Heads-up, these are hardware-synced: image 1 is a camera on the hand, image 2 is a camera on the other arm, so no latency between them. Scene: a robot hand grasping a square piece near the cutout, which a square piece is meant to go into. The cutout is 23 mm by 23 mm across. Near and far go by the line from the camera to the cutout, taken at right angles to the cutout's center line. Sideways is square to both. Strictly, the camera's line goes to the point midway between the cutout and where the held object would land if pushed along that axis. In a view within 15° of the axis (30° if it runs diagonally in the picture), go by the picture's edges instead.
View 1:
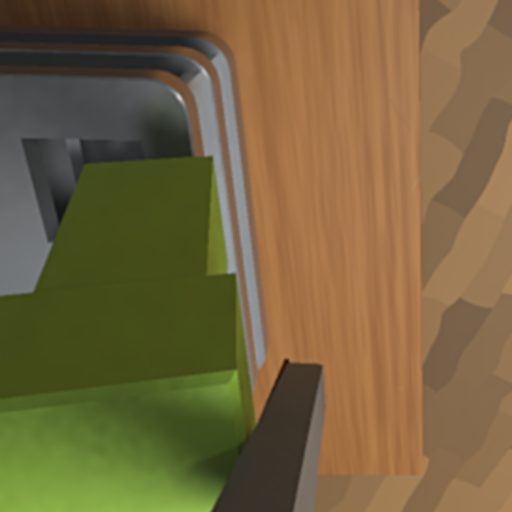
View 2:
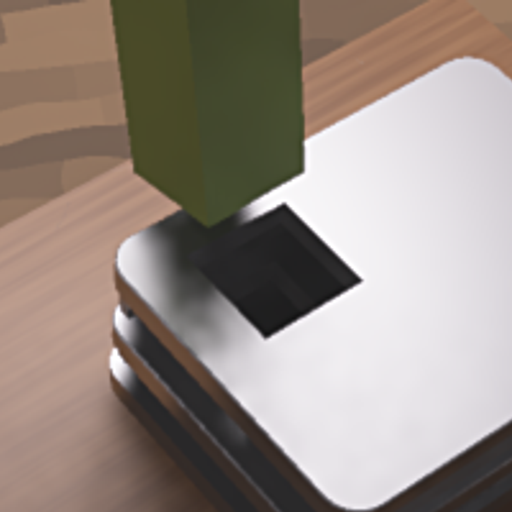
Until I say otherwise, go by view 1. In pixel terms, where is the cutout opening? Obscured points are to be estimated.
(93, 193)
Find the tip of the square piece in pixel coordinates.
(159, 214)
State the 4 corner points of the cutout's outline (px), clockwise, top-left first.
(20, 137), (141, 140), (160, 245), (48, 243)
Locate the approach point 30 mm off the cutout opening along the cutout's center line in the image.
(22, 267)
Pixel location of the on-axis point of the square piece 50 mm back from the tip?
(133, 367)
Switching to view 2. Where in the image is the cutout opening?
(275, 268)
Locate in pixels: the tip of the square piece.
(219, 172)
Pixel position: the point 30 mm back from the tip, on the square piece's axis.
(205, 19)
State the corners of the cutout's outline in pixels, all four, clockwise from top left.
(186, 256), (284, 201), (364, 281), (265, 340)
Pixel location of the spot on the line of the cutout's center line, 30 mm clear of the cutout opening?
(295, 149)
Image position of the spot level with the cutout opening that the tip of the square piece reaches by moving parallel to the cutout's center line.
(214, 212)
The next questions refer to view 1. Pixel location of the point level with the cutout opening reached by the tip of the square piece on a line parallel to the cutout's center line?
(177, 191)
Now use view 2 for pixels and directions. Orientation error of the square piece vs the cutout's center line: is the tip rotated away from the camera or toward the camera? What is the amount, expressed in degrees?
Toward, 9.8°
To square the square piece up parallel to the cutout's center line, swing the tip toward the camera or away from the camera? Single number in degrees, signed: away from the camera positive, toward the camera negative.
9.8
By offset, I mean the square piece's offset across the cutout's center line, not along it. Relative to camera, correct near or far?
Near
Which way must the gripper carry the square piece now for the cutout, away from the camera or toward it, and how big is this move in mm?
Toward the camera, 11.2 mm.
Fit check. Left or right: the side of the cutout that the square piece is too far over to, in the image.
Left
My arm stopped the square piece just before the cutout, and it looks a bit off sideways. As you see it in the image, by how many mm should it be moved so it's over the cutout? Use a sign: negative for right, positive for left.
-12.4 mm
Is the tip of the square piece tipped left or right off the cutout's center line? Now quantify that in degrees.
Right, 10.1°
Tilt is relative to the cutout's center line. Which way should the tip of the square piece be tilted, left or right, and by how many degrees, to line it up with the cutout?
Left, 10.1 degrees
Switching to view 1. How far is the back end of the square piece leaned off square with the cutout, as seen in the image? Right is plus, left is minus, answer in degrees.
10.0°
